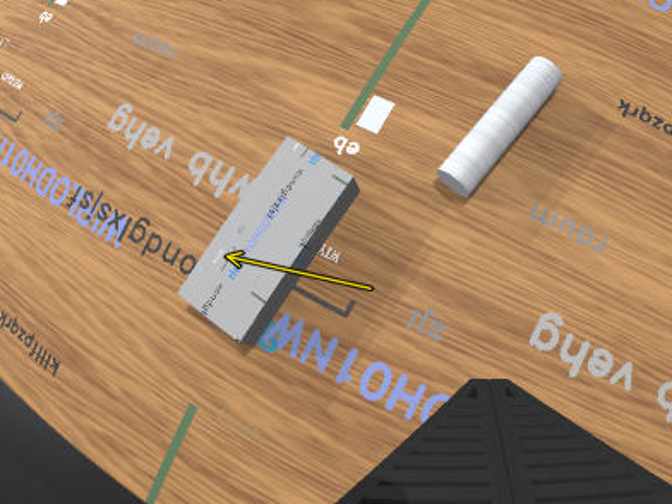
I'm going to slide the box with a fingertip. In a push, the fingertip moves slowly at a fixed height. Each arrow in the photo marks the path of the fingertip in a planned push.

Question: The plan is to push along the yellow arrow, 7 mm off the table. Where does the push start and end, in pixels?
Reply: From (371, 288) to (227, 256)

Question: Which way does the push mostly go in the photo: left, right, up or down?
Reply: left

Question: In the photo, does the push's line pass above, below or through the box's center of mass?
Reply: Below it

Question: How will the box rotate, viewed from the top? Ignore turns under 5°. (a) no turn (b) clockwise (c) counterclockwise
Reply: b
